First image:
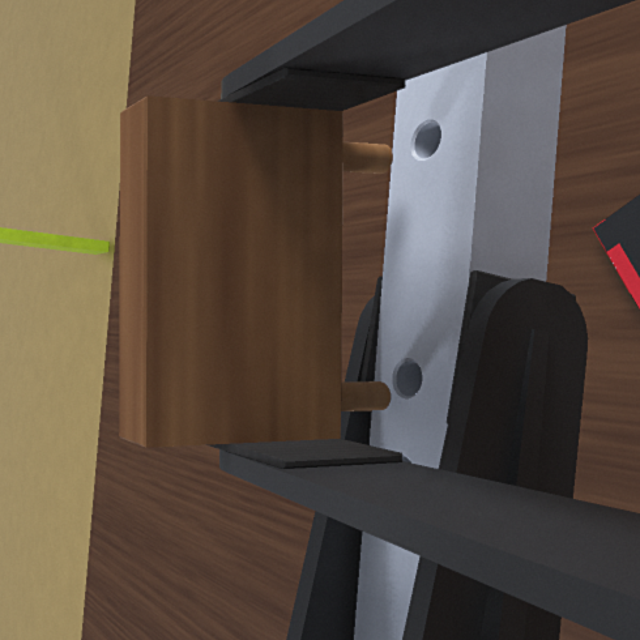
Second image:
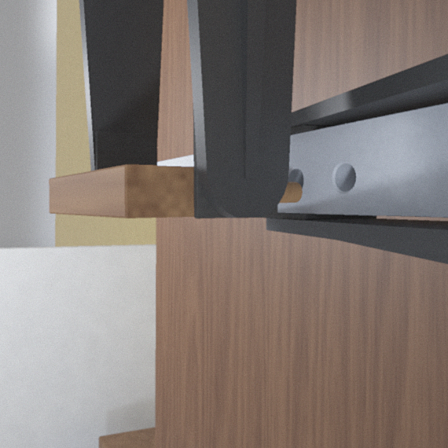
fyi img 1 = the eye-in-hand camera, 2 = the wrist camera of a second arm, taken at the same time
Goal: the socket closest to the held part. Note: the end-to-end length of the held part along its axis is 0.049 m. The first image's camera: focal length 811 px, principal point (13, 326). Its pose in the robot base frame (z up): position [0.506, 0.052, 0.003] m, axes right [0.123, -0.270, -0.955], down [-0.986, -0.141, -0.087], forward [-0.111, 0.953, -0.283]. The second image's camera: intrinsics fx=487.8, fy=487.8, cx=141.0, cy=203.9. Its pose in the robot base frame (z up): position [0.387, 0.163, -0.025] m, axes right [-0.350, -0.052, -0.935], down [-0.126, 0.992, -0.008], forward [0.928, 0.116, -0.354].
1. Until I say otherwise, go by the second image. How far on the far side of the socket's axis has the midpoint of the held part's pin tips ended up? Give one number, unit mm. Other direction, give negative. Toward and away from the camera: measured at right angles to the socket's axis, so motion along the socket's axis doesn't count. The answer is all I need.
-3.7
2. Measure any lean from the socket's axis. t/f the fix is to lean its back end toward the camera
false
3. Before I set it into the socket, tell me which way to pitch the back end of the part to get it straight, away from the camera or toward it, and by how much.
Away from the camera by 5°
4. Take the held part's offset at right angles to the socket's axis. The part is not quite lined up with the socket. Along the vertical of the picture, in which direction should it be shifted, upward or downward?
Upward
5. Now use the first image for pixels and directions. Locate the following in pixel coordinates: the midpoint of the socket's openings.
(416, 259)
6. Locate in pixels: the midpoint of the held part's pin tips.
(384, 277)
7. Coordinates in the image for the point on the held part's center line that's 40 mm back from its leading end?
(182, 274)
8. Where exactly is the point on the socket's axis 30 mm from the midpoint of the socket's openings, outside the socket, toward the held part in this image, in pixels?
(268, 240)
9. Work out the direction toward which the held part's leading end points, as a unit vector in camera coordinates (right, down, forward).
[0.96, 0.00, 0.27]
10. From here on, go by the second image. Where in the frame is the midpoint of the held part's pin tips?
(243, 194)
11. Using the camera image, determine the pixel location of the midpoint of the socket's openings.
(247, 184)
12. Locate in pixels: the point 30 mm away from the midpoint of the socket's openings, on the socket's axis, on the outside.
(154, 183)
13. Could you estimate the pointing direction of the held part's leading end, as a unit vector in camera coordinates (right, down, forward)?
[0.90, -0.01, 0.44]
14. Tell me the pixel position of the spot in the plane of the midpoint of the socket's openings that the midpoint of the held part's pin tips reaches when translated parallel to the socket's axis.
(254, 193)
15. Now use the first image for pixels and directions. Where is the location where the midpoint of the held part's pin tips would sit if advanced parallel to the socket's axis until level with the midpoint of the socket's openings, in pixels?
(402, 279)
